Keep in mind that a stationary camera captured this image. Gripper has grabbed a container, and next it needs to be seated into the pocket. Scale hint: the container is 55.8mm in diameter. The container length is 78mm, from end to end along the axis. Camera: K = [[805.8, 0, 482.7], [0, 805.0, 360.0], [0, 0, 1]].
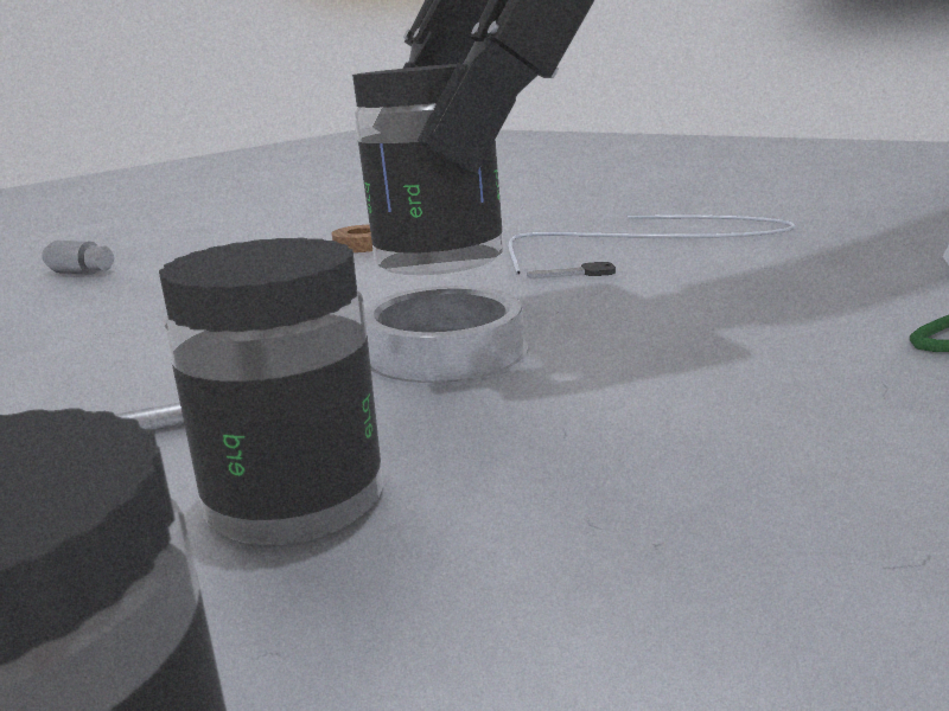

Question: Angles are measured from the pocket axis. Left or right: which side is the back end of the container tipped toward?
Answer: Left
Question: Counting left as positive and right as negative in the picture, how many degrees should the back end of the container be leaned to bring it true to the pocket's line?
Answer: -2°
